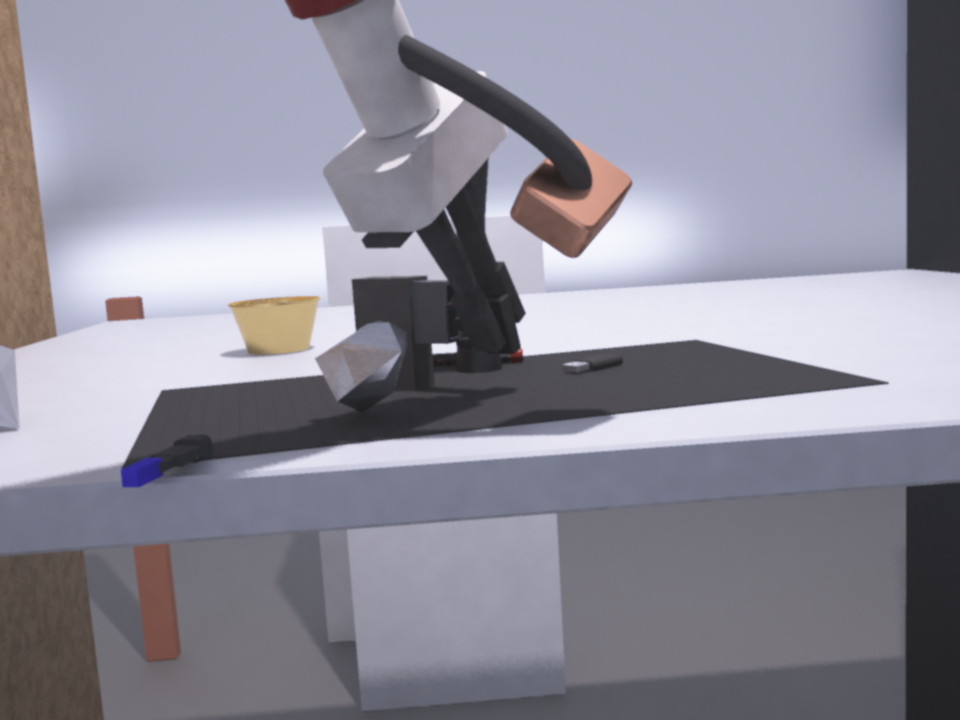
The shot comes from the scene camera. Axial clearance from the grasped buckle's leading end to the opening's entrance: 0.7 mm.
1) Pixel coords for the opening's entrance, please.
(452,311)
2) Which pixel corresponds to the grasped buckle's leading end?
(454,323)
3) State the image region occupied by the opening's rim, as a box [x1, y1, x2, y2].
[446, 284, 458, 339]
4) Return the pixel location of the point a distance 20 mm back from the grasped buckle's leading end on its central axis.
(481,324)
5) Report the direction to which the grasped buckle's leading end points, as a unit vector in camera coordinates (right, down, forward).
[-0.81, -0.03, 0.59]
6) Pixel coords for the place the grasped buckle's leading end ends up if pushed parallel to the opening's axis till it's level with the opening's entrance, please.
(453,323)
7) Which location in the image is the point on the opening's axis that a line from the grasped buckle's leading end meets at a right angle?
(453,311)
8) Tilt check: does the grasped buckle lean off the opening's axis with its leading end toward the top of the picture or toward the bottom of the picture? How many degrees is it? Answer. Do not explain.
0 degrees
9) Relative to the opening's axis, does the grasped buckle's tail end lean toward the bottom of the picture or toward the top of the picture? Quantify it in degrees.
0 degrees
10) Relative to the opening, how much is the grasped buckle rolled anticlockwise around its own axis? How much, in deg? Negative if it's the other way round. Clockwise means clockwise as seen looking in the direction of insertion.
17
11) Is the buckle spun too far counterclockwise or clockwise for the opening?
Counterclockwise
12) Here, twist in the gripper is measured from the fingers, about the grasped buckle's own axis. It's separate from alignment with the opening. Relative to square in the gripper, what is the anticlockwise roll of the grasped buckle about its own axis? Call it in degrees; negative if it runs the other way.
-16
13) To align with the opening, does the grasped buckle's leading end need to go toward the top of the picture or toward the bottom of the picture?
Up
